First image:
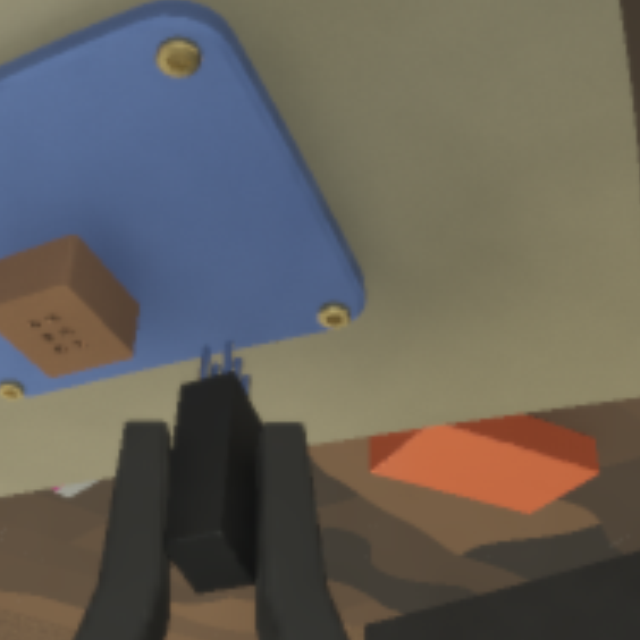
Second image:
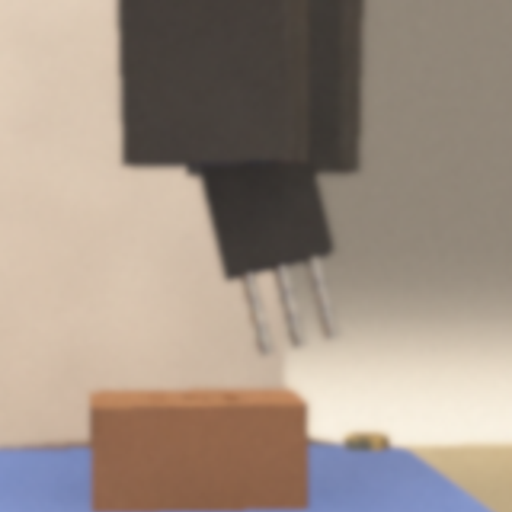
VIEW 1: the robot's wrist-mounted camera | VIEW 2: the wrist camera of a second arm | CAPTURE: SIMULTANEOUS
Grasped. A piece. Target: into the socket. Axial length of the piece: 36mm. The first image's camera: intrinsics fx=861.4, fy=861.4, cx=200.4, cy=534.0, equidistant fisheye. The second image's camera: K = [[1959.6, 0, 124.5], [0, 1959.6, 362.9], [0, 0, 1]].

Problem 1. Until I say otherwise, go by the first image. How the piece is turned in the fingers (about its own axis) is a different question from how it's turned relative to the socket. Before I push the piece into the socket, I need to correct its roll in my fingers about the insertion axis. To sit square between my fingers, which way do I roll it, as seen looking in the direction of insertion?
Clockwise
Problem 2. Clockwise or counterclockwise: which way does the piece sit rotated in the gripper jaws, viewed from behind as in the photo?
Counterclockwise
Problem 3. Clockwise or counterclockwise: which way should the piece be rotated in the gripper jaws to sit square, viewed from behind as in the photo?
Clockwise
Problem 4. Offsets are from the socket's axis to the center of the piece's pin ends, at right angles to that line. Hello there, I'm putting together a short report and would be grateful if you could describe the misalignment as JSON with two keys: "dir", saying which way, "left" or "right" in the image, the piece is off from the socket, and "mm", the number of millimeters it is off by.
{"dir": "right", "mm": 25.5}
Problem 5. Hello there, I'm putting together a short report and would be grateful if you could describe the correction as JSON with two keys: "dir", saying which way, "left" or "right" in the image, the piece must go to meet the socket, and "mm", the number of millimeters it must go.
{"dir": "left", "mm": 25.5}
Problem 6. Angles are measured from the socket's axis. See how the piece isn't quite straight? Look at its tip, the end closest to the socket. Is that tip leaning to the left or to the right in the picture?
Right
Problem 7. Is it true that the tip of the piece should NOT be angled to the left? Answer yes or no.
no
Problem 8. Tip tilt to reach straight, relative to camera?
13.7° toward the camera.
